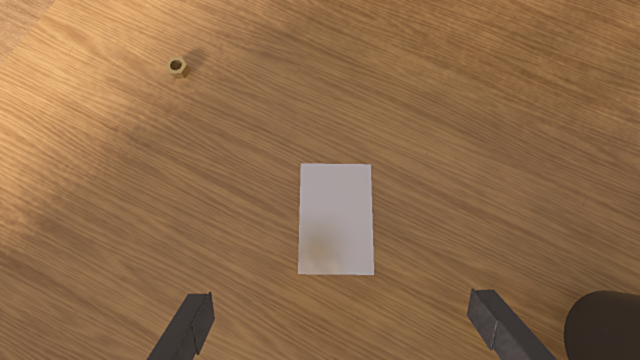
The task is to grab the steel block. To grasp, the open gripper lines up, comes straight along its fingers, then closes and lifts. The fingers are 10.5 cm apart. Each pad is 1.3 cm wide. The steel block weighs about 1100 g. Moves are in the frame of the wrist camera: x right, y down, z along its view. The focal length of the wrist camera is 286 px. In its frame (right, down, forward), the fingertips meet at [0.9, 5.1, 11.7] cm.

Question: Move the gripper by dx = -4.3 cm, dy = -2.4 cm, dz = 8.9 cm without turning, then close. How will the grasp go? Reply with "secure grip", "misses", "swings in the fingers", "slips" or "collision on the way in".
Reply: collision on the way in

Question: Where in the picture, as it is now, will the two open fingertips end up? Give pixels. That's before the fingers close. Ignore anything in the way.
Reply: [199, 217] and [345, 216]
